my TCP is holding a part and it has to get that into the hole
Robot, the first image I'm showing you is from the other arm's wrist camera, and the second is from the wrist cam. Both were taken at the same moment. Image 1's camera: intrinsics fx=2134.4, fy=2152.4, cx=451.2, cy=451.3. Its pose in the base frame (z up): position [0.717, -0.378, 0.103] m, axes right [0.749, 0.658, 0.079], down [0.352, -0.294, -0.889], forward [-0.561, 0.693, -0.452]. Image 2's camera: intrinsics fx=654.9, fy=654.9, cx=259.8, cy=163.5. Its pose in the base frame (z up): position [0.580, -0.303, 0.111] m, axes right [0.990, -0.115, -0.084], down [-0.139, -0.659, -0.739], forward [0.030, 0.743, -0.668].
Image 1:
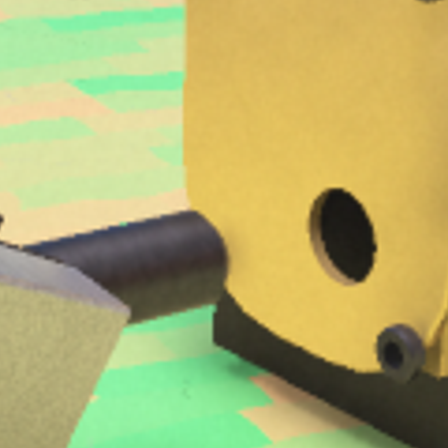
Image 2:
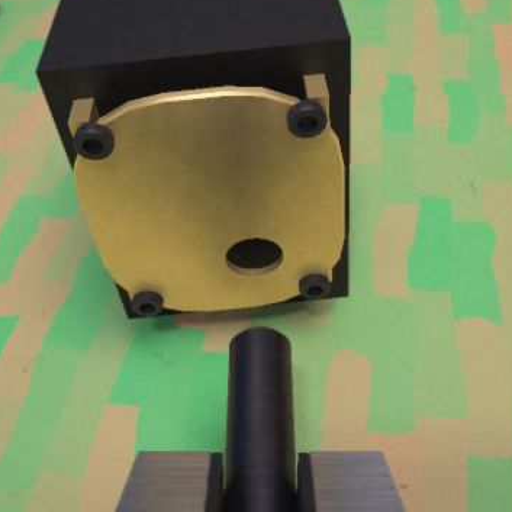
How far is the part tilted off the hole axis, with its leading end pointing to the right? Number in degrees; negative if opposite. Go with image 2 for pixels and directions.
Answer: 4
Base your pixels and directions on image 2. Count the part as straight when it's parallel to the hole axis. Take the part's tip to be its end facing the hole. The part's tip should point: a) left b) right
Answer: a
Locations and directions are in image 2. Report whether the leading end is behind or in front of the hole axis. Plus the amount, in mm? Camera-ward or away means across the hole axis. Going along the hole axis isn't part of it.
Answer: in front, 2.1 mm
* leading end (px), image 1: [208, 255]
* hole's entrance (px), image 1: [341, 237]
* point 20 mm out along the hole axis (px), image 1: [187, 281]
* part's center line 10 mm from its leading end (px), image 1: [120, 276]
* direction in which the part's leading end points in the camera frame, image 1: [0.74, -0.25, 0.63]
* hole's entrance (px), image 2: [254, 257]
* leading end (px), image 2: [260, 339]
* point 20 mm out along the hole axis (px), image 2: [261, 361]
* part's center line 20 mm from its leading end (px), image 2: [260, 475]
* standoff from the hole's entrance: 17.5 mm
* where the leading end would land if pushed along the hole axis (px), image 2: [253, 249]
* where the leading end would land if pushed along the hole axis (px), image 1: [343, 217]
